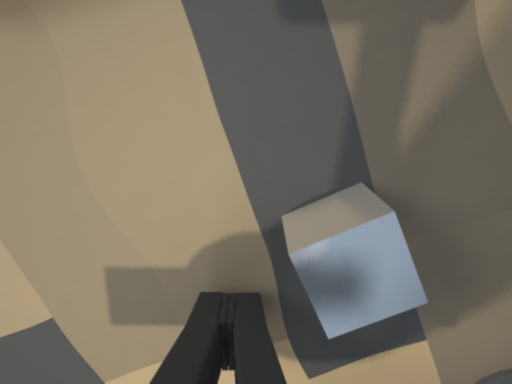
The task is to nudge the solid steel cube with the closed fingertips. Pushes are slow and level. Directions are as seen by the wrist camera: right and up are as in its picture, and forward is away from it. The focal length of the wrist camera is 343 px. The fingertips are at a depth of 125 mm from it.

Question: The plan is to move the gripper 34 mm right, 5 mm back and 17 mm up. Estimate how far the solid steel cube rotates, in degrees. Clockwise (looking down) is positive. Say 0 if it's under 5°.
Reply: -41

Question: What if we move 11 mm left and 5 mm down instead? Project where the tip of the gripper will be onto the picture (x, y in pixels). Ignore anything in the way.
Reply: (200, 329)

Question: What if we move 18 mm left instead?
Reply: (181, 316)
